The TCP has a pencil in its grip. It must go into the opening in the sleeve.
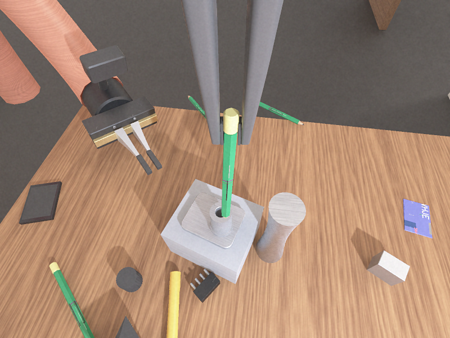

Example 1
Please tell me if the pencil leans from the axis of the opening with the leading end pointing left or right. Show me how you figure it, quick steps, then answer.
Leading end at [225, 218]
50 mm back along its center line: [226, 194]
If it were straight, that would be at [224, 195]
The difference has a component of 2.1 px right
At about 1.16 px/mm, that's 2.1 / 1.16 = 1.8 mm
Its tail end leans asin(1.8 / 50) = 2° that way, so its leading end points left
Answer: Left

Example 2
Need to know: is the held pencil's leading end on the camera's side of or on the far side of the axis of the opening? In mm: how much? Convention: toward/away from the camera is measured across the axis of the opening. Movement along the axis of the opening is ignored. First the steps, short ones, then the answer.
Leading end at [225, 218], opening at [220, 212]
Gap along the axis ≈ 11.0 mm
Pushed straight in, it lands at [225, 222]
Its miss has a component of 10.5 px towards the camera
Scale that way ≈ 0.87 px/mm
Offset = 10.5 / 0.87 = 12.1 mm
Answer: 12.1 mm to the camera's side

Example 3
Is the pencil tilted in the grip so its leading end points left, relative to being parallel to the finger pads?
Yes
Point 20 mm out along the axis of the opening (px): [220, 203]
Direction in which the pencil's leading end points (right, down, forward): [-0.02, 0.58, 0.81]
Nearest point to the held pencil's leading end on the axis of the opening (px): [220, 207]
